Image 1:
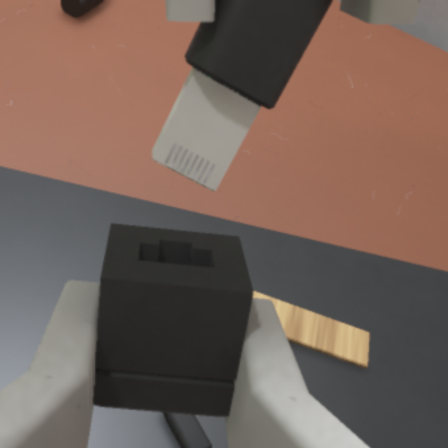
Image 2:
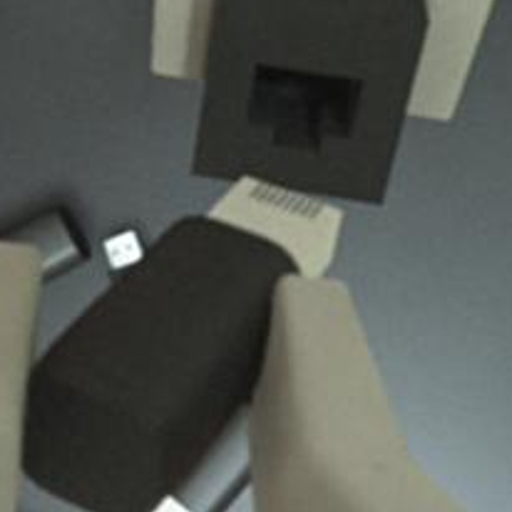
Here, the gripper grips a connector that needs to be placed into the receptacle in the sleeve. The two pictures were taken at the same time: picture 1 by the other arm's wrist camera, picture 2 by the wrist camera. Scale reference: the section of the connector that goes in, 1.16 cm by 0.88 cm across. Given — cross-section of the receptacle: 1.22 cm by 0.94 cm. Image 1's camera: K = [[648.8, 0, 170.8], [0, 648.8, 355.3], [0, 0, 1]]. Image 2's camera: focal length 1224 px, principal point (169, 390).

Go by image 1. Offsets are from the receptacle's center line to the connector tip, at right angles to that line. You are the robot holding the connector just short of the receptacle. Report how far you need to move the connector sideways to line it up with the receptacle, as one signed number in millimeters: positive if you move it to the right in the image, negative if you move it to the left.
+0.7 mm

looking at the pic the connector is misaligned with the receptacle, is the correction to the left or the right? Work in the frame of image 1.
to the right

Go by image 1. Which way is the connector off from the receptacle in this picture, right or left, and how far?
Left, 0.7 mm

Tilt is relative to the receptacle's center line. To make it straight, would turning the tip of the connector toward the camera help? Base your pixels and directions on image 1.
No

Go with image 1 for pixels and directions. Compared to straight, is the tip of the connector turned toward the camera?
Yes

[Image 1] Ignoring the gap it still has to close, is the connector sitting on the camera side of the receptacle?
No

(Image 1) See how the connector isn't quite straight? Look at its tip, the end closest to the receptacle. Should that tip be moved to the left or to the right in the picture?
Right

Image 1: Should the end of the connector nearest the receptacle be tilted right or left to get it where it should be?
right

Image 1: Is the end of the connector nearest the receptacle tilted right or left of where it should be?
left
